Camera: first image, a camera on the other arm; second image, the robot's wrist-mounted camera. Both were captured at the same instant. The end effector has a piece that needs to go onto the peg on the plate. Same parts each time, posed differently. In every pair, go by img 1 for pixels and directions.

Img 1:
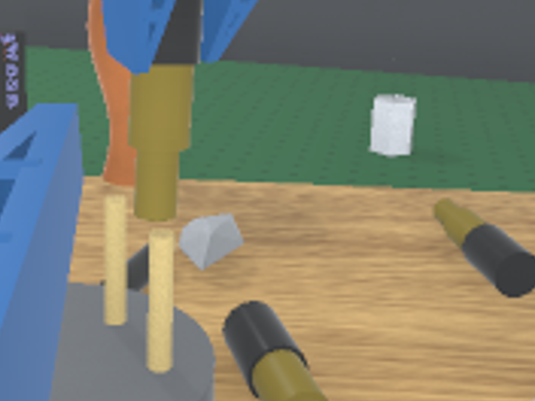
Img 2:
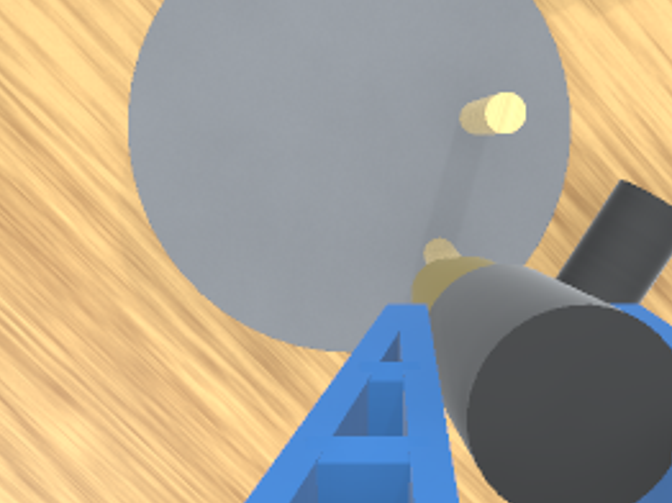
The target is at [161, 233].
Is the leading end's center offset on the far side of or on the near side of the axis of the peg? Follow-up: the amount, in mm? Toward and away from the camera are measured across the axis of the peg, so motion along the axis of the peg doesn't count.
2 mm to the near side
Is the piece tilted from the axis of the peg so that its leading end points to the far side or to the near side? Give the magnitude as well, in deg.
4.0 degrees to the near side
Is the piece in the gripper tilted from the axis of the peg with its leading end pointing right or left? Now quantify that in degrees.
1.9 degrees left

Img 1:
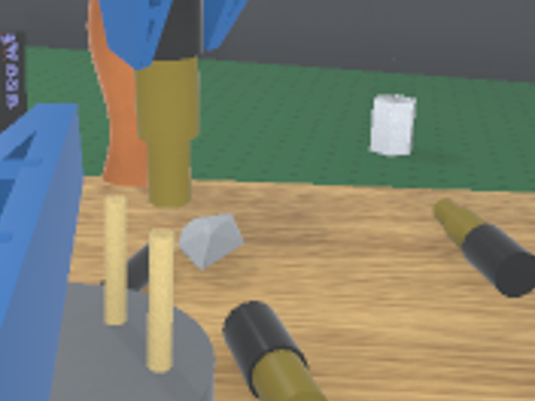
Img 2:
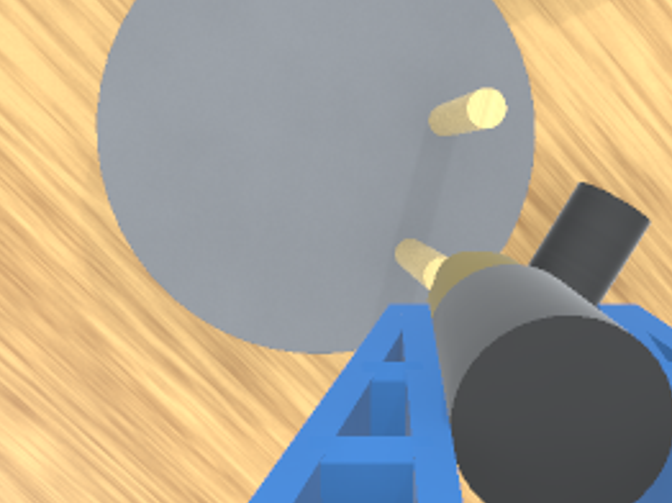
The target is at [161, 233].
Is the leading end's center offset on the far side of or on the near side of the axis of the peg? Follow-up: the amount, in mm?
1 mm to the far side
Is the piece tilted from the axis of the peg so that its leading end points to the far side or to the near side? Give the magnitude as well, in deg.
5.1 degrees to the far side
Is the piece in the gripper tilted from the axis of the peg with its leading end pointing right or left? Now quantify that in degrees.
2.6 degrees right

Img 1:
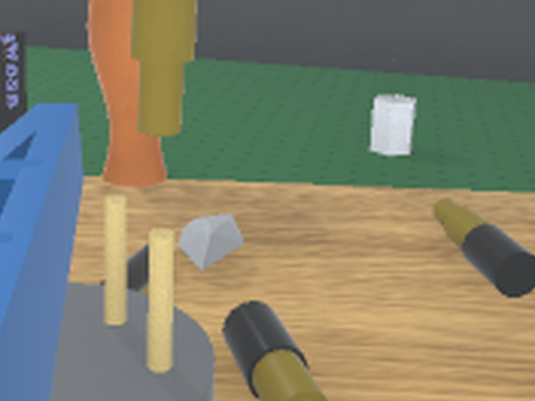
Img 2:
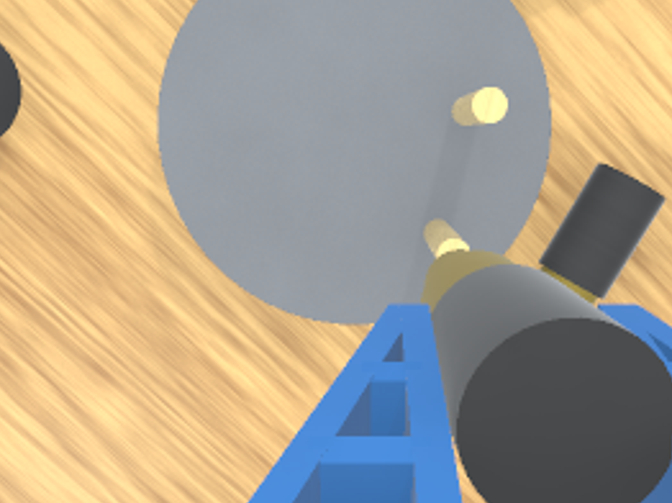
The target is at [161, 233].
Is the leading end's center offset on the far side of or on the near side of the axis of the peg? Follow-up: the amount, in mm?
2 mm to the near side
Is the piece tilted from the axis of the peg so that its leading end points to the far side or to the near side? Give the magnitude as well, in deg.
0.8 degrees to the near side
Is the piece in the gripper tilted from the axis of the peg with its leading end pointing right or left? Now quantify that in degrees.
1.5 degrees left

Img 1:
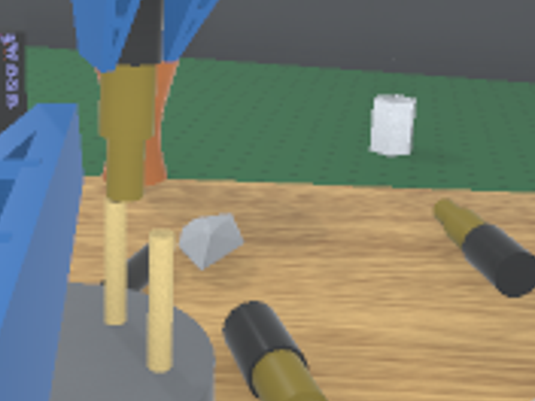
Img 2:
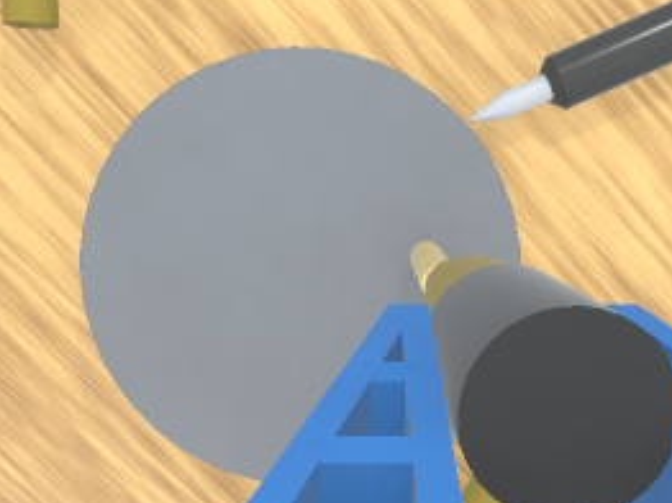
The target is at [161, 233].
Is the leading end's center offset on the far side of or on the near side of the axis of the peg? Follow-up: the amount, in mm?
27 mm to the far side
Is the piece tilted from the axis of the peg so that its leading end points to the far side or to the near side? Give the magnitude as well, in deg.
1.2 degrees to the near side
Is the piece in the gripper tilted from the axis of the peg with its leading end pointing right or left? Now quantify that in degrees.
1.3 degrees left

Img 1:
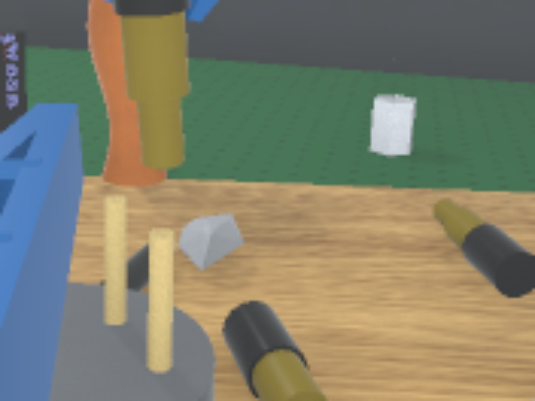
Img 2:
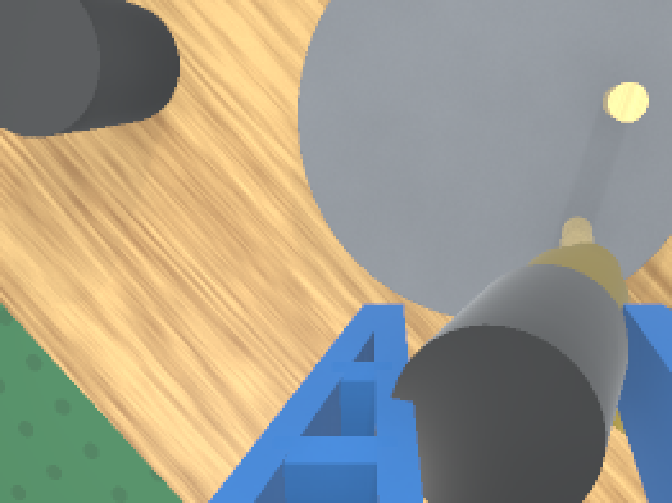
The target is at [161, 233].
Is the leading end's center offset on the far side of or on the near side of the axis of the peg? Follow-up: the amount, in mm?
2 mm to the far side
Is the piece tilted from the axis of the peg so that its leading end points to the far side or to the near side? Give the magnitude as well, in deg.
4.7 degrees to the far side
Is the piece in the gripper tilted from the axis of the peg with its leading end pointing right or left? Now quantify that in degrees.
4.9 degrees right
